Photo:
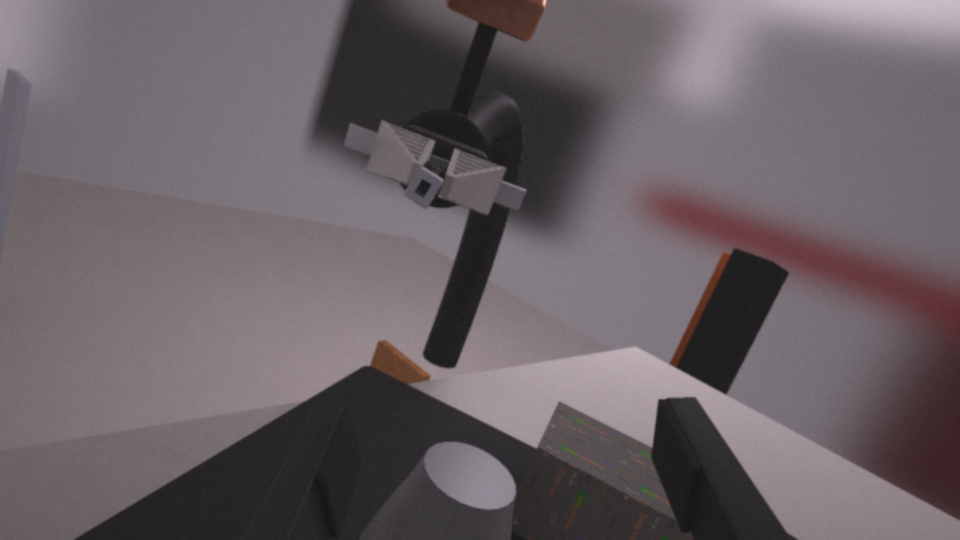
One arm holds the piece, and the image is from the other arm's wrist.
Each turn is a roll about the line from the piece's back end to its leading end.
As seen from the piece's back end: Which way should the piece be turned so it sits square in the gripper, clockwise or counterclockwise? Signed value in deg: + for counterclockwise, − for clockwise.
-12
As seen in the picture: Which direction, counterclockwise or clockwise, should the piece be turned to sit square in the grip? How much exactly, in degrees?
12° counterclockwise
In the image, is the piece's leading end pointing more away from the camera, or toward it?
Toward
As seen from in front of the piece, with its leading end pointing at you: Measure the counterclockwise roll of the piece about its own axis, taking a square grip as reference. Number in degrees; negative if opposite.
-12
